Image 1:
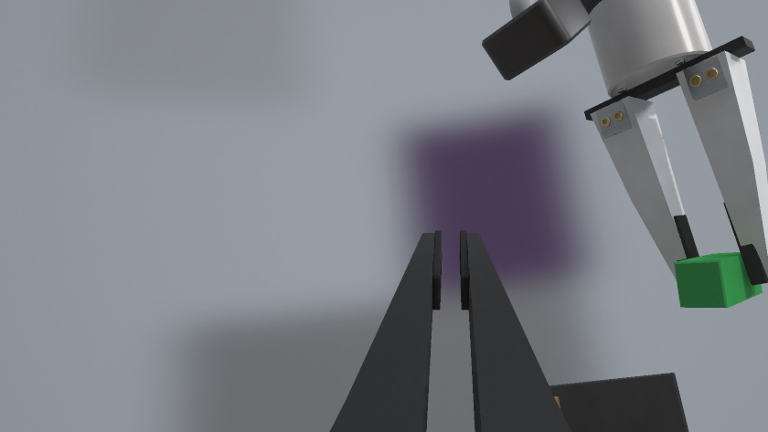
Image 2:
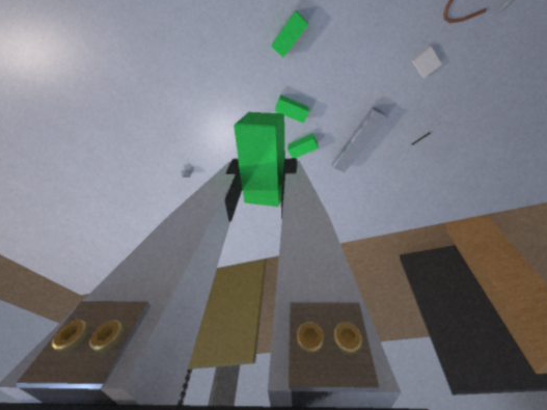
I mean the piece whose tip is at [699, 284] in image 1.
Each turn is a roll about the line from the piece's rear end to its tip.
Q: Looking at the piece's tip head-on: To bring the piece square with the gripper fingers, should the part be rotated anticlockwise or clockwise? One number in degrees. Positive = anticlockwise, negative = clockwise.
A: 9
